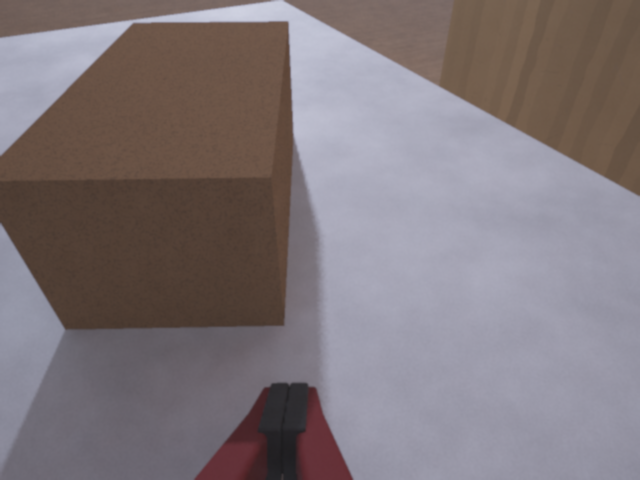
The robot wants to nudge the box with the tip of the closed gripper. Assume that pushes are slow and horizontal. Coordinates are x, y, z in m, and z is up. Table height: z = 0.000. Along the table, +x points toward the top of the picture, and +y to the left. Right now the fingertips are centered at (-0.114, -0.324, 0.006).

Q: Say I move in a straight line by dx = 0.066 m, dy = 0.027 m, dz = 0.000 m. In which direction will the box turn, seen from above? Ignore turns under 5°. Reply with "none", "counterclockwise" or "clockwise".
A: none
